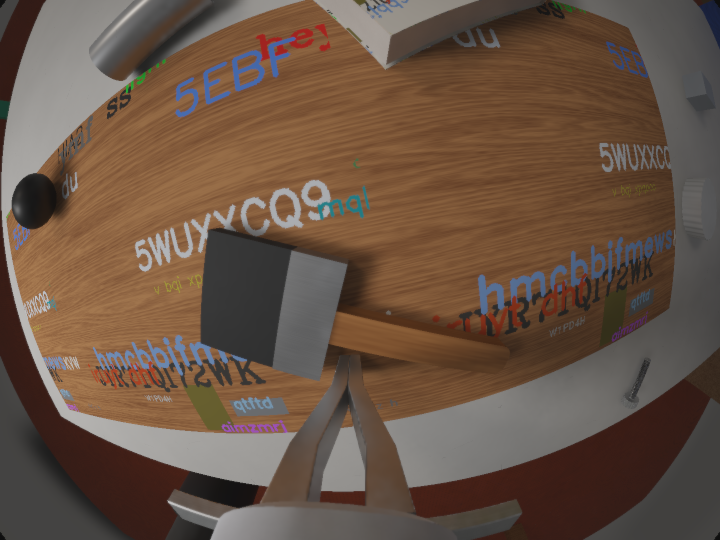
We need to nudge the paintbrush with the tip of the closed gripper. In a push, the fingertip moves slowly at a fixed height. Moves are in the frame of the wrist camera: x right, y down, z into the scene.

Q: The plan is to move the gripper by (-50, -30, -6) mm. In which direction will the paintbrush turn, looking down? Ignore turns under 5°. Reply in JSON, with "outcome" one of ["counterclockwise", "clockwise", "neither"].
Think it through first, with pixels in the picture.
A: The push goes from (350, 366) to (256, 311).
In the picture, it goes mostly left.
The center of mass is at (319, 319).
The push's line passes below the center of mass.
Pushing left, below the center of mass, turns it clockwise.
Answer: {"outcome": "clockwise"}

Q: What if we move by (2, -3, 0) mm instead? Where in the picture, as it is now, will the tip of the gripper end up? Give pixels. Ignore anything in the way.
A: (354, 360)

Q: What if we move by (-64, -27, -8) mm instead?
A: (231, 317)

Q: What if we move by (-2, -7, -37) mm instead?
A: (343, 379)
